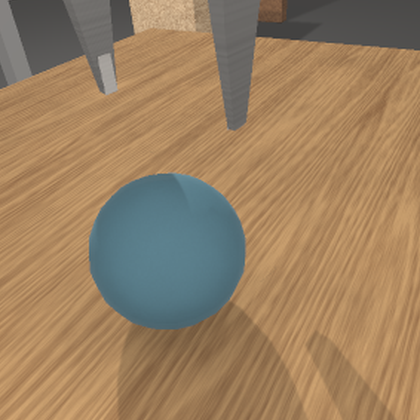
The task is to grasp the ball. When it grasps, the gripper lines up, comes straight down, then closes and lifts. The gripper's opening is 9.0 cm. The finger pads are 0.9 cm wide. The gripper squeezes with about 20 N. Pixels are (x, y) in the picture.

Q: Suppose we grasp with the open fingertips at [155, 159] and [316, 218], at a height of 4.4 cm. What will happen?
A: The fingers miss it, and close on air.
